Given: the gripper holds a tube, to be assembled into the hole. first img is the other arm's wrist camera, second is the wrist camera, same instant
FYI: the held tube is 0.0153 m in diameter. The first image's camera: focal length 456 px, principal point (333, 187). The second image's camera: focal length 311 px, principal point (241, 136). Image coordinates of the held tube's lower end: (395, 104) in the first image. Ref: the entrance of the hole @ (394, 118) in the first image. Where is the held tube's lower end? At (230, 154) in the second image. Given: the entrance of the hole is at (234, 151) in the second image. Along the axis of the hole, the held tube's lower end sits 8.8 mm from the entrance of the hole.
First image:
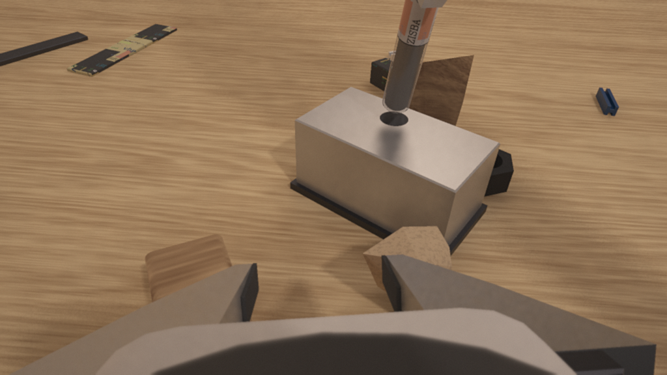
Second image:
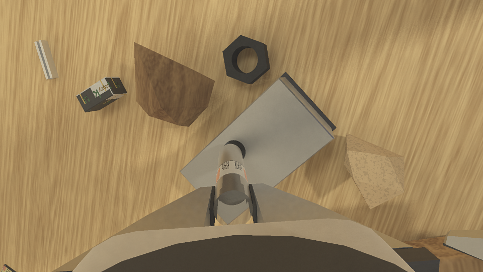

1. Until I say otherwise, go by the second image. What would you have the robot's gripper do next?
Swing the tube's rear end 16 degrees to the left, pivoting on its tip. Then slide it straight in.
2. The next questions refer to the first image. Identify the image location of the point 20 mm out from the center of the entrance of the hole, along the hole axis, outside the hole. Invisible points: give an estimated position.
(398, 86)
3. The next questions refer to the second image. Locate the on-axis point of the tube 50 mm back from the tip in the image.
(231, 177)
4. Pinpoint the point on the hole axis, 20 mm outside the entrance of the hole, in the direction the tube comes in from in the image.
(226, 158)
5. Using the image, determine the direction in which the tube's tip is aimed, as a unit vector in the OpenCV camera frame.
[-0.05, -0.17, 0.98]
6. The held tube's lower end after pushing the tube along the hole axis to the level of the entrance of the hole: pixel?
(233, 151)
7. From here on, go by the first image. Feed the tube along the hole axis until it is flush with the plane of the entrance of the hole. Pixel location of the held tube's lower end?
(393, 118)
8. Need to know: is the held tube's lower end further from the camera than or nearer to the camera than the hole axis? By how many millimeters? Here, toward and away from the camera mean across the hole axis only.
0 mm
